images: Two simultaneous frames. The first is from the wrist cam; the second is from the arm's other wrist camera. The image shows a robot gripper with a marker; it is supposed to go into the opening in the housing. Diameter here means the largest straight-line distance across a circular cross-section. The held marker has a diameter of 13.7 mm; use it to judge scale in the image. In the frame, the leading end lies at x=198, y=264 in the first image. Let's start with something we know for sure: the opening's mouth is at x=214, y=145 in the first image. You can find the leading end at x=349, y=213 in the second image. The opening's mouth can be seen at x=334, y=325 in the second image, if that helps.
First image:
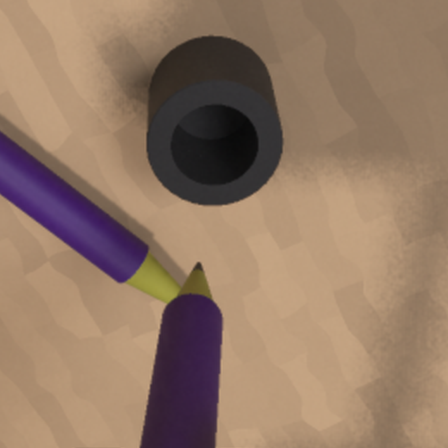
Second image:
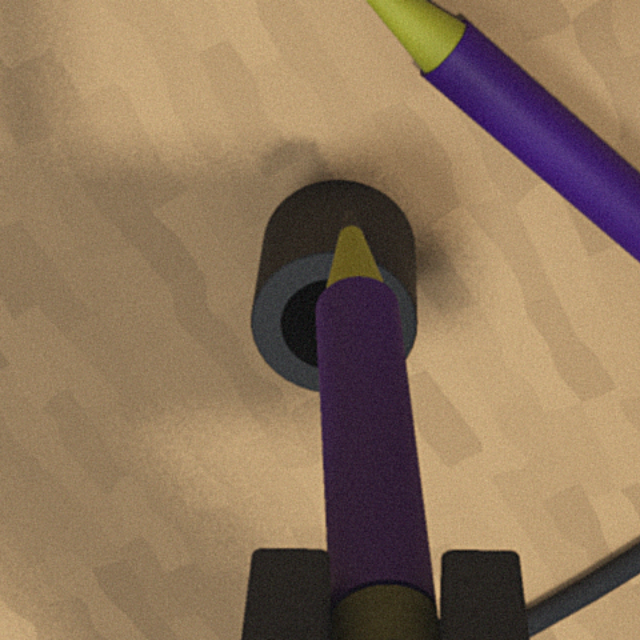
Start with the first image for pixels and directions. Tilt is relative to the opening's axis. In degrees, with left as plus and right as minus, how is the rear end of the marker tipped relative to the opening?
+4°
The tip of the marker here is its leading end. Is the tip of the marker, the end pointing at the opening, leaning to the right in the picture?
Yes
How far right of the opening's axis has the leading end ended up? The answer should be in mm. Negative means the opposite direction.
-5
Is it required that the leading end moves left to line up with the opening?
No
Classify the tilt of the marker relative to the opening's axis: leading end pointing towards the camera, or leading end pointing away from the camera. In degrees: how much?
Away, 6°
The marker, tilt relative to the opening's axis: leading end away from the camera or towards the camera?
Away
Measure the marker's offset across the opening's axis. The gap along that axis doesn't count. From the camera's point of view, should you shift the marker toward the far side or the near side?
The near side
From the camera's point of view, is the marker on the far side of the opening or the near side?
The far side
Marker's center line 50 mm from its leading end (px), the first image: x=187, y=366
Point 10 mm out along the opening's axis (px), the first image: x=216, y=163
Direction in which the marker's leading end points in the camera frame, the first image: [0.10, -0.46, 0.89]
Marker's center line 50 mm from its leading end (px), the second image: x=364, y=388
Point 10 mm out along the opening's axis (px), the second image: x=332, y=353
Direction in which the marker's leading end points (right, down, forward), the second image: [-0.04, -0.61, 0.79]
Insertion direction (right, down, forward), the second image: [0.03, -0.54, 0.84]
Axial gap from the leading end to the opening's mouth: 8 mm
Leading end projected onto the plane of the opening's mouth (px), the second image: x=350, y=194
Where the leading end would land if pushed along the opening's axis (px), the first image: x=198, y=249
